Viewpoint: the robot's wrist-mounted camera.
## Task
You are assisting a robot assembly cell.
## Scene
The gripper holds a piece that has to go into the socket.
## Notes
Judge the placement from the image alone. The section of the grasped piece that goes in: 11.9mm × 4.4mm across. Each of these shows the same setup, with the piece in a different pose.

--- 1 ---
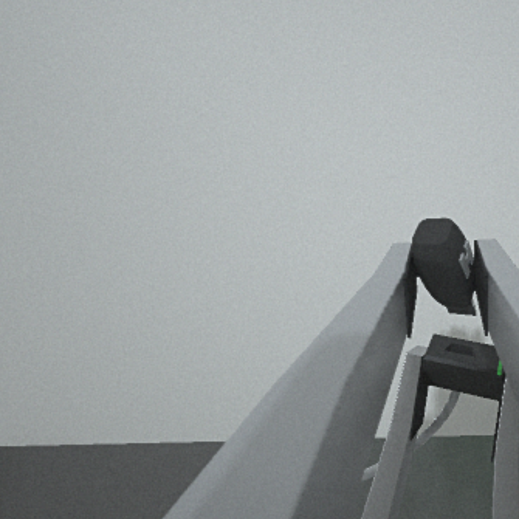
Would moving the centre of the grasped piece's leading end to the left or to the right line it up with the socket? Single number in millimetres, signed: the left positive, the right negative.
0.4
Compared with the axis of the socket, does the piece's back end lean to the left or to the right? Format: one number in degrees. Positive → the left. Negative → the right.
15
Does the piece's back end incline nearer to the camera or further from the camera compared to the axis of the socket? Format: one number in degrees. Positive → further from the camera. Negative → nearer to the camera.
-17
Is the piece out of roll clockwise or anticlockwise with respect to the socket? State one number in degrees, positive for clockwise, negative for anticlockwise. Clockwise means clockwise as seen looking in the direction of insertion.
5
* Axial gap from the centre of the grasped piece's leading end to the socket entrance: 18.9 mm

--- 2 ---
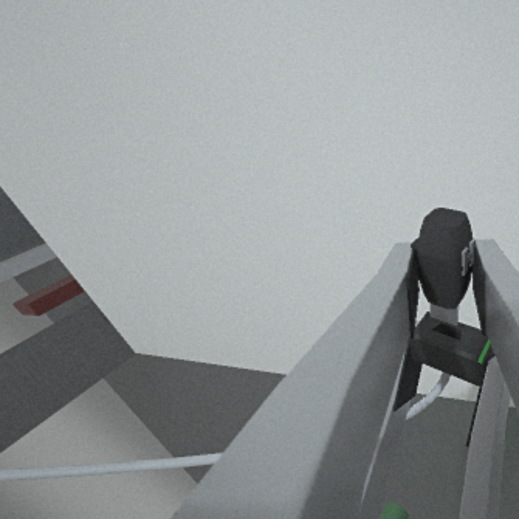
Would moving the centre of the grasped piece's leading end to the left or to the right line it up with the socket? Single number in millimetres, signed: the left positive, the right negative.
-0.8
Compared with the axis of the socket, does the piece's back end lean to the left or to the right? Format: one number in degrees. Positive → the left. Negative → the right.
-1
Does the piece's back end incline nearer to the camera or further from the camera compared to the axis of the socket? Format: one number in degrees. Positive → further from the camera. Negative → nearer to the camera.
3
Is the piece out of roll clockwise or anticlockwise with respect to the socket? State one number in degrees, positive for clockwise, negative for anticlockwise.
0
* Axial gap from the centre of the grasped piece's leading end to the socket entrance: 8.8 mm
